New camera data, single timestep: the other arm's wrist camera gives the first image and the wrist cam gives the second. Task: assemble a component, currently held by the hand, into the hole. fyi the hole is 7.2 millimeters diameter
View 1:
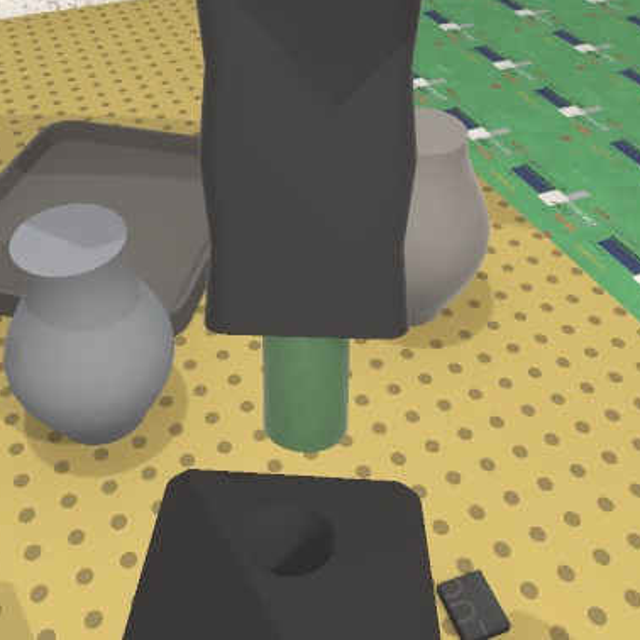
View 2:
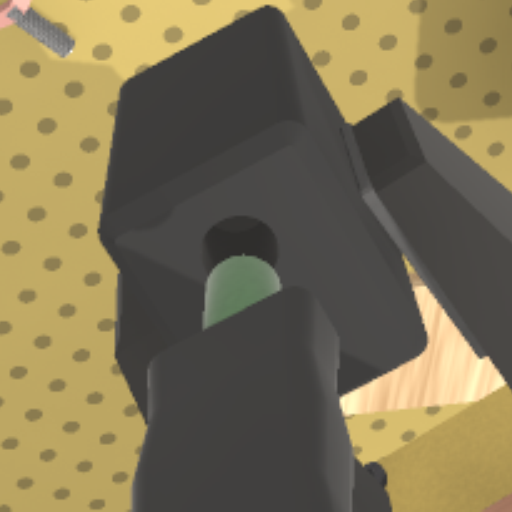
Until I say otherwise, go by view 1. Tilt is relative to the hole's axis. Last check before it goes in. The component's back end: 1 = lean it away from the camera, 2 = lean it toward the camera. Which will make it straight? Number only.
2

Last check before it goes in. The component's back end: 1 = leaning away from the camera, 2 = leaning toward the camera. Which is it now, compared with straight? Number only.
1

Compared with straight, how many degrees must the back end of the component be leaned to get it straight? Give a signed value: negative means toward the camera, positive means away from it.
-3°

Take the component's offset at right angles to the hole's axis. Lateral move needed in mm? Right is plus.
-1 mm

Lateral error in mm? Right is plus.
1 mm

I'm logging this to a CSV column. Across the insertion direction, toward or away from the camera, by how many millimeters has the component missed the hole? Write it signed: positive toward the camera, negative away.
-2

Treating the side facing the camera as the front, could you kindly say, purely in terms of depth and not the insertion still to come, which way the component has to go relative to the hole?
Toward the front
